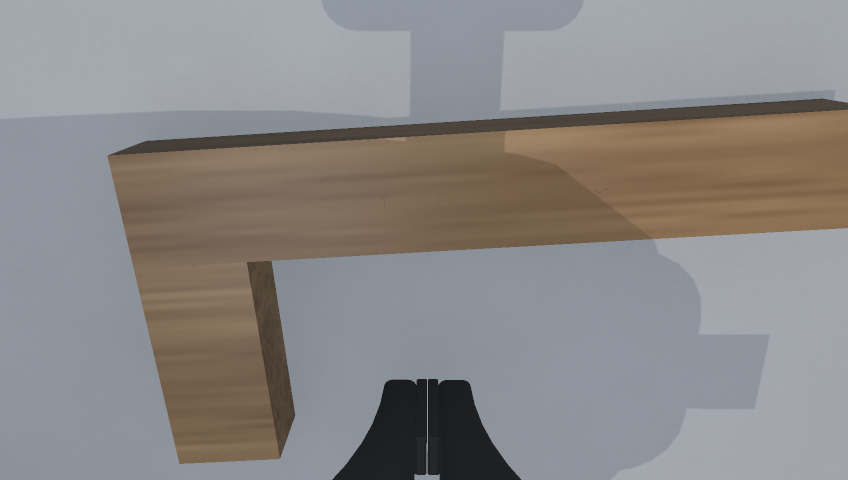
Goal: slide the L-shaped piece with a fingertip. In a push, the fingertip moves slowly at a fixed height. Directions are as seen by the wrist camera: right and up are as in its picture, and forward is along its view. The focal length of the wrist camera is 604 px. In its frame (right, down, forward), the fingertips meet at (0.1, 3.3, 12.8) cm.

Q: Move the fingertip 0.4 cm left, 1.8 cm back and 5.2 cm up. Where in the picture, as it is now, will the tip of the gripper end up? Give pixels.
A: (407, 134)

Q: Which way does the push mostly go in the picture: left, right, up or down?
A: up

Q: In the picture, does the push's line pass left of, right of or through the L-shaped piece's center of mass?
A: Through it

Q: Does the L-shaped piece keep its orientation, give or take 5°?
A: Yes.

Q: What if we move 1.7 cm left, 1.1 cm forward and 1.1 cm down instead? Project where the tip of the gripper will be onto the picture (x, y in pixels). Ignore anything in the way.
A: (353, 430)
